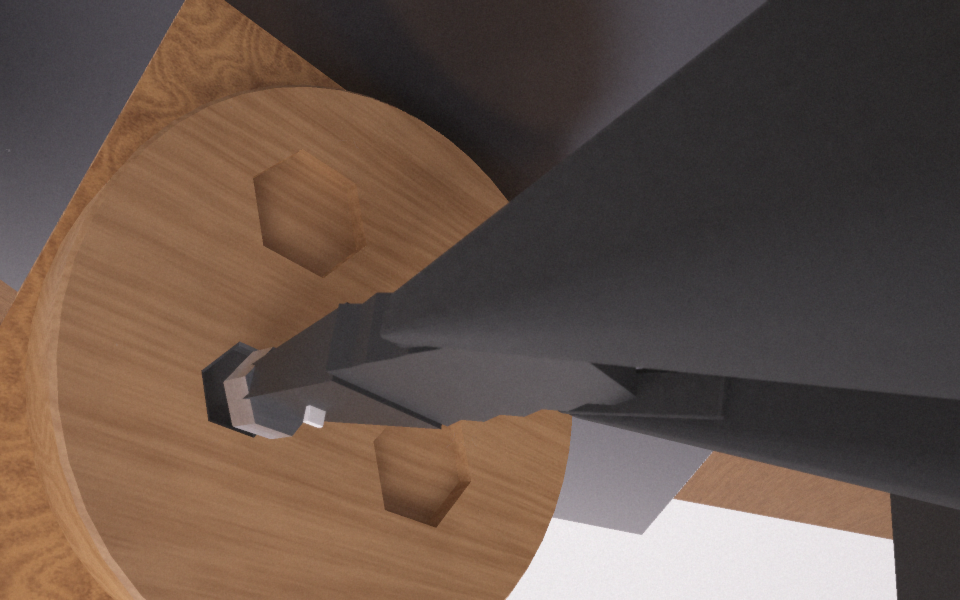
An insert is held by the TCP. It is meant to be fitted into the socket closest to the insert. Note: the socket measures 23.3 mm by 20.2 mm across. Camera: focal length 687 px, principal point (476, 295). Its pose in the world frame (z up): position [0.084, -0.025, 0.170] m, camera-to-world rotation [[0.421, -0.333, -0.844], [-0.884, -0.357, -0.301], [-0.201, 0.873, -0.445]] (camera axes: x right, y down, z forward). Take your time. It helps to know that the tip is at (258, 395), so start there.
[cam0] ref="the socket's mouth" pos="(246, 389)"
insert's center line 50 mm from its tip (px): (411, 366)
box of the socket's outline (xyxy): [205, 347, 284, 432]
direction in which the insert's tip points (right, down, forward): [-0.81, 0.20, 0.56]
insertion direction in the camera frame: [-0.67, 0.21, 0.71]
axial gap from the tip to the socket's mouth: 9.5 mm
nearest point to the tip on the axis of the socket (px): (263, 384)
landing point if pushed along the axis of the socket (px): (242, 399)
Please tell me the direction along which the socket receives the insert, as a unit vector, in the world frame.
[-0.95, 0.30, 0.00]
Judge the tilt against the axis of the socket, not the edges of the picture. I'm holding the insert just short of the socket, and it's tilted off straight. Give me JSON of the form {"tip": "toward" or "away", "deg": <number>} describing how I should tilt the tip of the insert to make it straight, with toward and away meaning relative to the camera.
{"tip": "away", "deg": 12}
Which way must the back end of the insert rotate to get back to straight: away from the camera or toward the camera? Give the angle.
Toward the camera, 12°
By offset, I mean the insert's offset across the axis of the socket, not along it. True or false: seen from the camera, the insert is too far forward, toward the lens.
True
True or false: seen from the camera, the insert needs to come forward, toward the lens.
False
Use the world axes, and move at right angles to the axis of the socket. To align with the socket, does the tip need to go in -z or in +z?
-z
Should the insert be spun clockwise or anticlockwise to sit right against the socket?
clockwise
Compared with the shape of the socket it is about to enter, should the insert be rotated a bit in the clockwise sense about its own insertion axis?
Yes
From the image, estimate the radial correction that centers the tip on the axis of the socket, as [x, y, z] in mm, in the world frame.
[0.0, 0.0, -2.9]
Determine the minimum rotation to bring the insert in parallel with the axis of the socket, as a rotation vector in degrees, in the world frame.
[-2, -5, 11]
